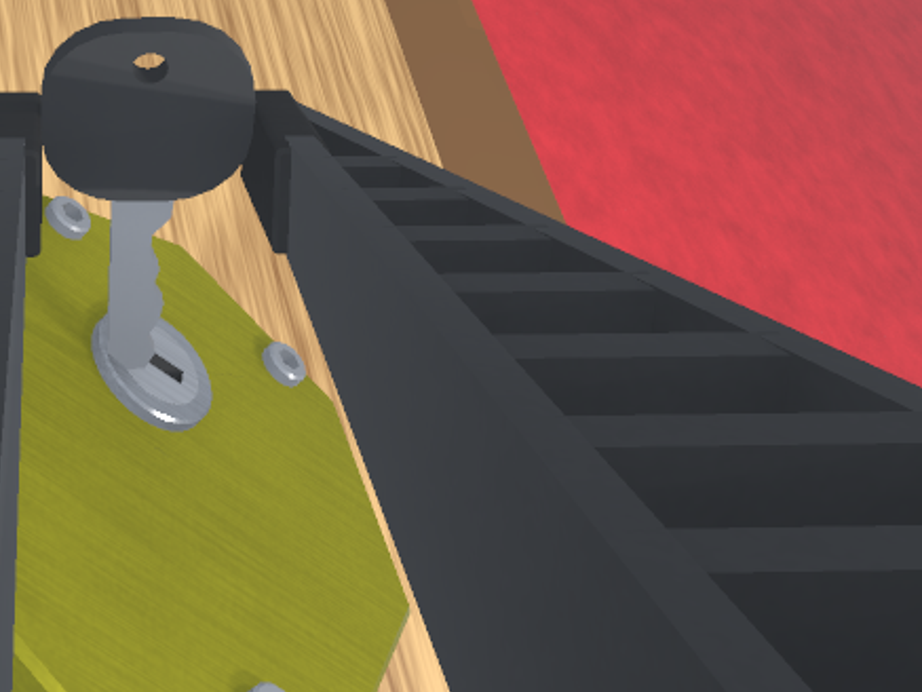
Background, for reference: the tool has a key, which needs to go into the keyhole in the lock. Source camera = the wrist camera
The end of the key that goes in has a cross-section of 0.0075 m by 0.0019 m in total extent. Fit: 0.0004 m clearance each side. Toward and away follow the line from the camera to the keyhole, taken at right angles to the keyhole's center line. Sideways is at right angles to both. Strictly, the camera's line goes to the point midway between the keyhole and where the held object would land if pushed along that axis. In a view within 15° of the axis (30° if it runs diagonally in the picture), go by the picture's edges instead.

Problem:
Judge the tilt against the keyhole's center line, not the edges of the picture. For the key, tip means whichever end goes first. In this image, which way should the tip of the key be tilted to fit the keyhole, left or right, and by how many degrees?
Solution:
Left, 27 degrees
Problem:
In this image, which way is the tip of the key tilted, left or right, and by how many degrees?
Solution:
Right, 27 degrees
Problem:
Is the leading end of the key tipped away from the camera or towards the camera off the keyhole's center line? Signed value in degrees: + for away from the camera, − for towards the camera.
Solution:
22
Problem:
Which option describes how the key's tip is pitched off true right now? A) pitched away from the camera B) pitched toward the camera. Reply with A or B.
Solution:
A
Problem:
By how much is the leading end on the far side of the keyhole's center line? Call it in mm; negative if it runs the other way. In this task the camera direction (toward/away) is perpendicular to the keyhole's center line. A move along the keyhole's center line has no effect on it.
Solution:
-5.0
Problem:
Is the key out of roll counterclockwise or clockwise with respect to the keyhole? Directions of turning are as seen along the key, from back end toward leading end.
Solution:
Counterclockwise
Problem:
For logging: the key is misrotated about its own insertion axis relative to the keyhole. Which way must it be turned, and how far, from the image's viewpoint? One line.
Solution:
clockwise 13 degrees
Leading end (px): (135, 363)
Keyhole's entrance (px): (157, 361)
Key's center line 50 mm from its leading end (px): (149, 48)
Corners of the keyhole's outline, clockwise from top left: (134, 339), (183, 371), (181, 384), (131, 351)
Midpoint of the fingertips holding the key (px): (141, 136)
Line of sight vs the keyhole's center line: 56°
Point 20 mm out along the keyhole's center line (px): (249, 269)
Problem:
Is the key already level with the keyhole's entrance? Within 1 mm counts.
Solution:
Yes
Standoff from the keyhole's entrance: 0.8 mm
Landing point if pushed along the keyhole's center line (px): (132, 366)
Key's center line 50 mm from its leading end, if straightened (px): (390, 104)
